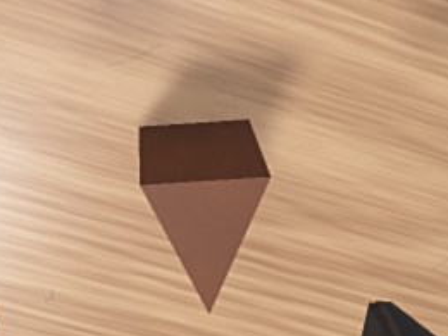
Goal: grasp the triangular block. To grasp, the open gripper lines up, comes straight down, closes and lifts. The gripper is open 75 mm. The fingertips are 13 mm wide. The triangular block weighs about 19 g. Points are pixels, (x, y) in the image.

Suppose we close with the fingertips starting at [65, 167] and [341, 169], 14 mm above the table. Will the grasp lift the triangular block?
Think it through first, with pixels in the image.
Way in: clear.
The fingers overlap it by 18 mm from their tips.
Width at the pads: 30 mm
Once gripped, the pads press on it about 10° from head-on.
Weight: about 19 g
Center of mass: [200, 194], 9 mm horizontally from the middle of where it's gripped
The pads can hold that.
Answer: Yes.
